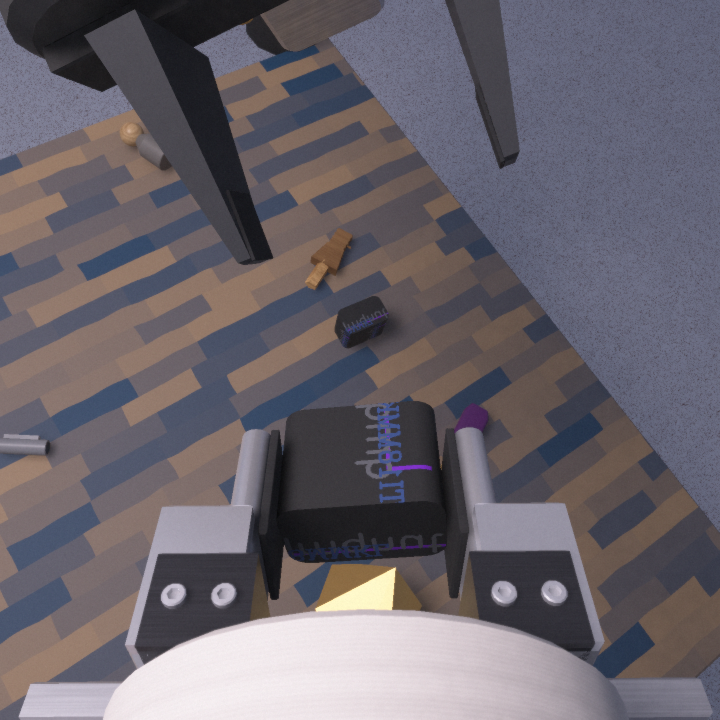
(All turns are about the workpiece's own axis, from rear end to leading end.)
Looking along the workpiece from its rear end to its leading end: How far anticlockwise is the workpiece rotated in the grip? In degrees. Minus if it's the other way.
+6.3
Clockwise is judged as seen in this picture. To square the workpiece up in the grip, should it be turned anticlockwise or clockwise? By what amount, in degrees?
6.3° clockwise
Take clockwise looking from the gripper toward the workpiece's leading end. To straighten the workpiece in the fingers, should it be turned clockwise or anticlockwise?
clockwise
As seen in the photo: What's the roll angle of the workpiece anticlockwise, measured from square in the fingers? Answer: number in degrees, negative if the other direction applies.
+6.3
